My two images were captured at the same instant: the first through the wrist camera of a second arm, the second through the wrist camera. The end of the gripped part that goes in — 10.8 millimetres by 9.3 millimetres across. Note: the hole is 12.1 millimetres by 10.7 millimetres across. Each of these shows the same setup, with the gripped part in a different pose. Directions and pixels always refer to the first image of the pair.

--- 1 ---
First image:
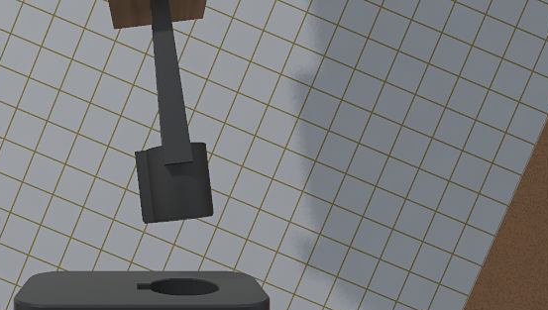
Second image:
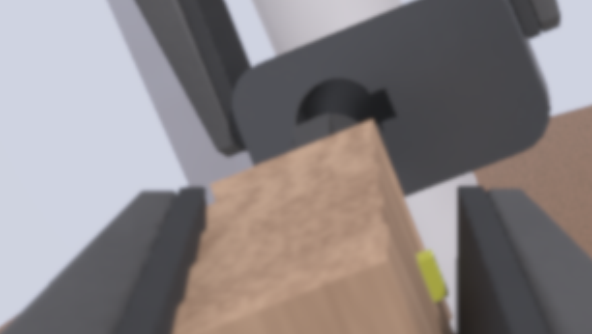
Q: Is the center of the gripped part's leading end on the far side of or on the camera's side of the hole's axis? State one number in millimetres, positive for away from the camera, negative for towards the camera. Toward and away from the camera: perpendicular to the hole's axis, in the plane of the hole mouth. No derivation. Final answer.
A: +2.3

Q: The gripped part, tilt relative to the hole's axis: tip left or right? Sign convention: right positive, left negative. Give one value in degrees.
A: +7

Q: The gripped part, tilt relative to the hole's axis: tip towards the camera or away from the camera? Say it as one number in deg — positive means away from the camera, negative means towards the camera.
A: -9

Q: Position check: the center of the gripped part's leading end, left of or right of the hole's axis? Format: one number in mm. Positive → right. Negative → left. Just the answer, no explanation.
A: -0.1

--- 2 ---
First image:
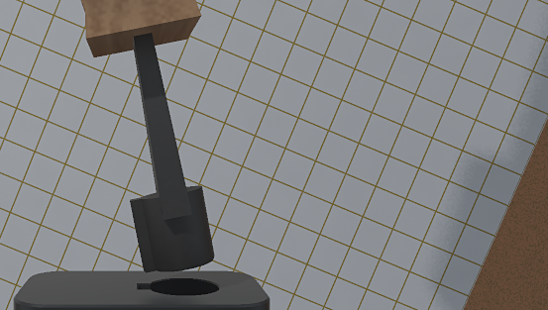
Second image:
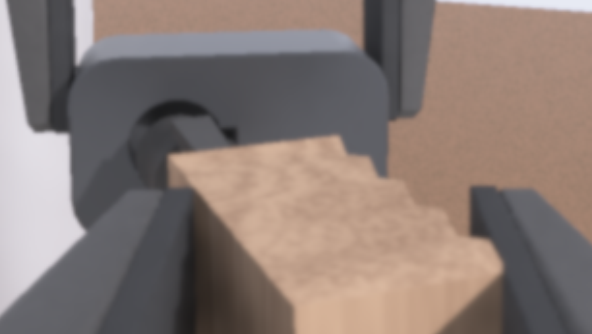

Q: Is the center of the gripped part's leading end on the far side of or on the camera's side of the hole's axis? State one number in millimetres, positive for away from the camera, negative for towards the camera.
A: +0.1

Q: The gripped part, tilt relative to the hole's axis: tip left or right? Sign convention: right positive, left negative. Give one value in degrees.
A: +11

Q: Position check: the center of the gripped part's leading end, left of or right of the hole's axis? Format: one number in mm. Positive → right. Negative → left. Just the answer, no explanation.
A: +0.1

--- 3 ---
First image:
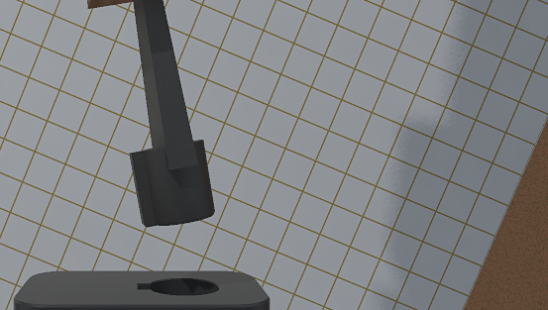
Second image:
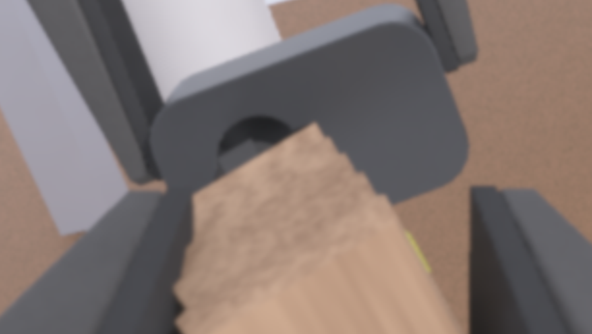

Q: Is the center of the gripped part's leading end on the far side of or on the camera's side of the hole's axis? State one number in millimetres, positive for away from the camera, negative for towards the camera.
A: -0.1

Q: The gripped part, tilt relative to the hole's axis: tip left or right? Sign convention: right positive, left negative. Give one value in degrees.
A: +10

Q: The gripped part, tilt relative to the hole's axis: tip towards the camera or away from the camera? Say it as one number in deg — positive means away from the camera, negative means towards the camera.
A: +1

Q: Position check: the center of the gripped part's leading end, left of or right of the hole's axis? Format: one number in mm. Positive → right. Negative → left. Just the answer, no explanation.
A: 0.0
